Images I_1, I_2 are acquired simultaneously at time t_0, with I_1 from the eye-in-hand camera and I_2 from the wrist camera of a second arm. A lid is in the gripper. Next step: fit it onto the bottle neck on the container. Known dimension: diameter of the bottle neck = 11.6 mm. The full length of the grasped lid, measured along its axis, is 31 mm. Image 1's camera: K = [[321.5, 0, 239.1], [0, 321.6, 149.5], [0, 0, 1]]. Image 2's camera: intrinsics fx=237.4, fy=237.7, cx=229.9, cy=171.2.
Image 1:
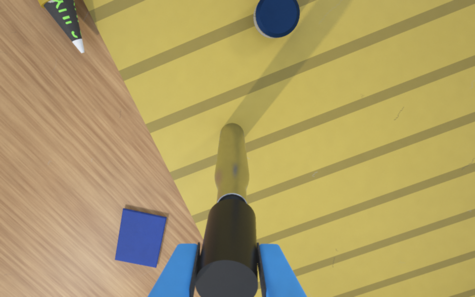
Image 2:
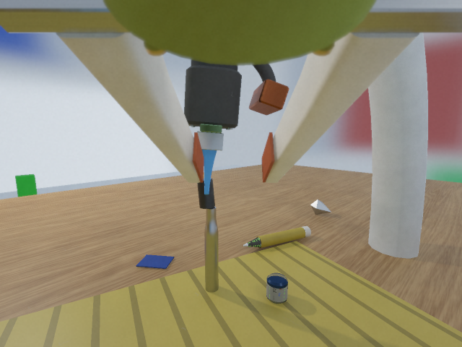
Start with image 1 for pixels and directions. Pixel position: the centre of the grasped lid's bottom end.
(231, 218)
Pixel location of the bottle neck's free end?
(231, 207)
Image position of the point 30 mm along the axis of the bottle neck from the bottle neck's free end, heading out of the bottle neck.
(231, 260)
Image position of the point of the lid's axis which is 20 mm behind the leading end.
(228, 256)
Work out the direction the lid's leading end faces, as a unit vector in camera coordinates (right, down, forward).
[0.03, -0.39, 0.92]
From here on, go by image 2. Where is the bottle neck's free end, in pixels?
(211, 207)
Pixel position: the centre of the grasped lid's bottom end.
(207, 206)
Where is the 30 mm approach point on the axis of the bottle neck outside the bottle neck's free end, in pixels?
(210, 181)
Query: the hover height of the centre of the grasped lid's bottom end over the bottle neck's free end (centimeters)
0.10
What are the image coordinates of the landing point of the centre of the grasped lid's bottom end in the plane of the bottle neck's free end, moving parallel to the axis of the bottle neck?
(207, 207)
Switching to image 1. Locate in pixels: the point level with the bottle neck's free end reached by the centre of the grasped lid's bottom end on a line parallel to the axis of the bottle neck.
(231, 217)
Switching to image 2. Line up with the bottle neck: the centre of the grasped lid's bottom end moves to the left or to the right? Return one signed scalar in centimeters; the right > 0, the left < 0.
0.41
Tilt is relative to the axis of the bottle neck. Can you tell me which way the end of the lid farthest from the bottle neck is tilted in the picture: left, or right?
Left
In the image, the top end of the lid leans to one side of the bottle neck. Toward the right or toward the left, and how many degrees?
Toward the left, 5°
